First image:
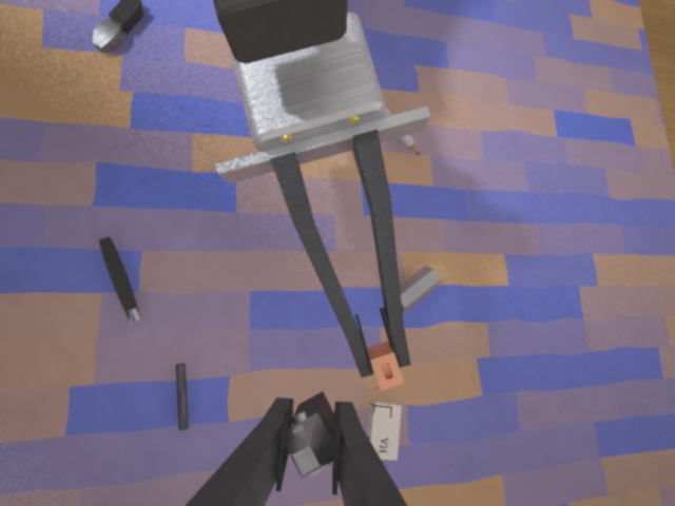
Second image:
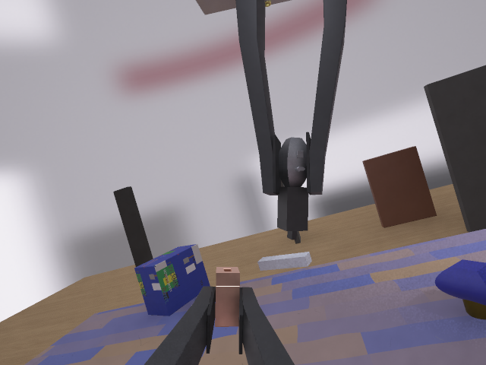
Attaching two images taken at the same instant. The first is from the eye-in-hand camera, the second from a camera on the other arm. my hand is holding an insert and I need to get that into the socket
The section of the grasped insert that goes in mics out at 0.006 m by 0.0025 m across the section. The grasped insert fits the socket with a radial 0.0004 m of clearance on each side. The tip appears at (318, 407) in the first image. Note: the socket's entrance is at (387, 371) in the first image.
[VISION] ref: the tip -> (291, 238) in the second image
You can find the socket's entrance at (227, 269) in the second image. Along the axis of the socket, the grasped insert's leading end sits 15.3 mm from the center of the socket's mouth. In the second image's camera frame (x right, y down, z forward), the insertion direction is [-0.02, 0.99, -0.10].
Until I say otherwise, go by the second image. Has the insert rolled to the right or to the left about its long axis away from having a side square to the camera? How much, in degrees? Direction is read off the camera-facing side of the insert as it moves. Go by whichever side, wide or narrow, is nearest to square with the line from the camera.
Unclear from this view: probably between 19° right and 58° right. A closer look or another angle would help.
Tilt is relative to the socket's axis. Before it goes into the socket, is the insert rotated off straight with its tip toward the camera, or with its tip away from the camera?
It's rotated with its tip away from the camera.
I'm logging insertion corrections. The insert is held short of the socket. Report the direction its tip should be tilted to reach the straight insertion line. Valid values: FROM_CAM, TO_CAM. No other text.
TO_CAM
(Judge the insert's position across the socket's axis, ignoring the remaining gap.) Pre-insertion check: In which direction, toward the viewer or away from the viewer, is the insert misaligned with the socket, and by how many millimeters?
Away from the viewer, 5.1 mm
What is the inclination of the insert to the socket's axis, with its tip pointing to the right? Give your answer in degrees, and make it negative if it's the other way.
-1
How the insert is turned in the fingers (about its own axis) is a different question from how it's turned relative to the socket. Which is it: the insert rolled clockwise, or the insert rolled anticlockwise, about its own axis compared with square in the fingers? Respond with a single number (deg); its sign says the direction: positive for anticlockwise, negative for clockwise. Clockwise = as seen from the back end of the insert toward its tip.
+32
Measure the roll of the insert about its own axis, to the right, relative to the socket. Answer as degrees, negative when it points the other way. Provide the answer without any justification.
+10
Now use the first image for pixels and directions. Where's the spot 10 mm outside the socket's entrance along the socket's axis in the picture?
(390, 378)
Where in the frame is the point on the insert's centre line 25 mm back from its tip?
(313, 429)
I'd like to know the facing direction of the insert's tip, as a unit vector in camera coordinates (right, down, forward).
[0.04, 0.10, 0.99]
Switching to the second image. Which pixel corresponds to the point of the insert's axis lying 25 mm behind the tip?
(292, 189)
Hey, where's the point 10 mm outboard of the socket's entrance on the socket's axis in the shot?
(227, 249)
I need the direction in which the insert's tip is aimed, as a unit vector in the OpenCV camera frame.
[-0.02, 1.00, -0.01]
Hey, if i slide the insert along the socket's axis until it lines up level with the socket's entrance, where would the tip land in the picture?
(291, 269)
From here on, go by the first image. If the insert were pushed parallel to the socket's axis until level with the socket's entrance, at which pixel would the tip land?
(320, 395)
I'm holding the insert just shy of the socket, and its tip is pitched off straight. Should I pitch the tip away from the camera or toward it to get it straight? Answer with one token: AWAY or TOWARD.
TOWARD
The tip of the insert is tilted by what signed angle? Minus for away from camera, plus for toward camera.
-5°
